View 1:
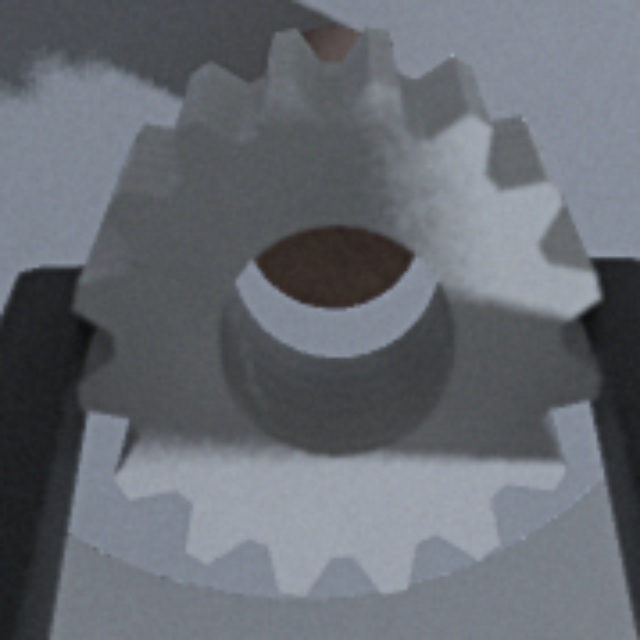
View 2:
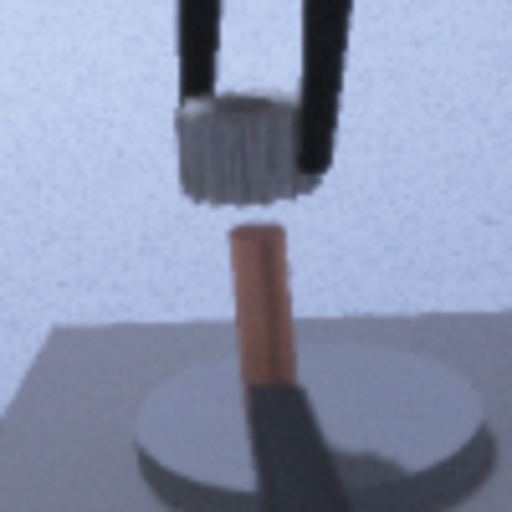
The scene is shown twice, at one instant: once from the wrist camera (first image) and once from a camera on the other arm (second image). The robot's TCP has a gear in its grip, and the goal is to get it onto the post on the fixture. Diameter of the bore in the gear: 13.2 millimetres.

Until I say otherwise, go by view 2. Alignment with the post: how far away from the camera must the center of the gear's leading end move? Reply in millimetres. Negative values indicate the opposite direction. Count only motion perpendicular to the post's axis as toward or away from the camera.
+0.1
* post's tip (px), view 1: [333, 221]
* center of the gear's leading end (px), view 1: [336, 255]
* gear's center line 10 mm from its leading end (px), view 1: [336, 301]
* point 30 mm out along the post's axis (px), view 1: [334, 361]
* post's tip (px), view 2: [256, 230]
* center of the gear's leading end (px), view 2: [250, 186]
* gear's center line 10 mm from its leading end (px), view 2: [246, 140]
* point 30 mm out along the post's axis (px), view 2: [244, 93]
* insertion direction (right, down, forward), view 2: [0.11, 0.97, 0.23]
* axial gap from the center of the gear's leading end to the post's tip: 9.9 mm
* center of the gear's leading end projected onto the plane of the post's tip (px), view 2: [254, 231]
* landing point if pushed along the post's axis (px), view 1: [335, 216]
